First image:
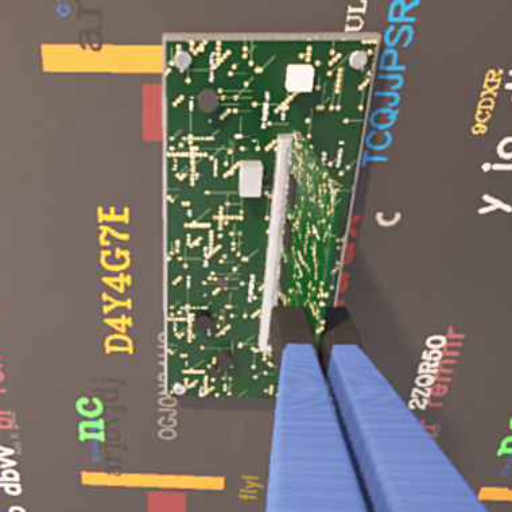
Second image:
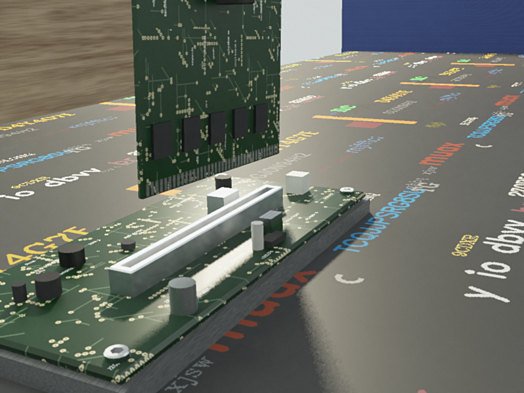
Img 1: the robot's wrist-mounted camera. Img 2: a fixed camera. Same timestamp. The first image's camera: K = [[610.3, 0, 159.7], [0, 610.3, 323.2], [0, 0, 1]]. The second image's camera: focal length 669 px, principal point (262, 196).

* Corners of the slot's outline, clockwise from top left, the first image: (286, 147), (295, 147), (274, 346), (266, 346)
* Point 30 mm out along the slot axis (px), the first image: (290, 297)
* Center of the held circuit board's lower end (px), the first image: (282, 248)
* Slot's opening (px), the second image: (210, 220)
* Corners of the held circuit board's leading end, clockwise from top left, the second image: (142, 197), (273, 154), (277, 154), (147, 198)

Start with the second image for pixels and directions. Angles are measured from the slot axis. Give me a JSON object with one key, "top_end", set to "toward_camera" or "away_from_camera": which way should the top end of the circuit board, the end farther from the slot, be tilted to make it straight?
{"top_end": "toward_camera"}

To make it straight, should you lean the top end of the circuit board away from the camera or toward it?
toward
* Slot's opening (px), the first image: (279, 256)
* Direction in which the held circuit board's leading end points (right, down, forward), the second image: [-0.01, 0.97, 0.24]

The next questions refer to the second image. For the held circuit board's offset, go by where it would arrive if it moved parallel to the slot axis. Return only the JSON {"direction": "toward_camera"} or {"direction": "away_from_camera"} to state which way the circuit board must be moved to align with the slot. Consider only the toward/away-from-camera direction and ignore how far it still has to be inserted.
{"direction": "toward_camera"}

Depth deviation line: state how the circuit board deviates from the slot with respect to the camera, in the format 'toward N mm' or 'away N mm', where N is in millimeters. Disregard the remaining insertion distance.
away 8.6 mm
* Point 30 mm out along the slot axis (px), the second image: (205, 123)
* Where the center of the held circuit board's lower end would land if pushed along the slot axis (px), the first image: (278, 233)

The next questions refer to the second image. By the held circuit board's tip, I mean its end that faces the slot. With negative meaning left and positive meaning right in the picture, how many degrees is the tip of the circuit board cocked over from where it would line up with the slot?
-2.2°

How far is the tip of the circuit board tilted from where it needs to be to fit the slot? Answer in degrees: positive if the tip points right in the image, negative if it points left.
-2.2°
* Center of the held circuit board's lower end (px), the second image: (220, 172)
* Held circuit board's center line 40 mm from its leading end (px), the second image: (219, 41)
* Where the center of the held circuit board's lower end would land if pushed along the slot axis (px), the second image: (221, 211)

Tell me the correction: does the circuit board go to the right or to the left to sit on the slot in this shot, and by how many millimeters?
To the left, 3.8 millimeters

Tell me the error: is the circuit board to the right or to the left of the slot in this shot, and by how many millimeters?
To the right, 3.8 millimeters

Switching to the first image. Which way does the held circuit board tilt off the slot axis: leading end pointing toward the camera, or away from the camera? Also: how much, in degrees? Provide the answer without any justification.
Away, 3.0°

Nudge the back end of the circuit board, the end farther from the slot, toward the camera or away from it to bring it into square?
Away from it
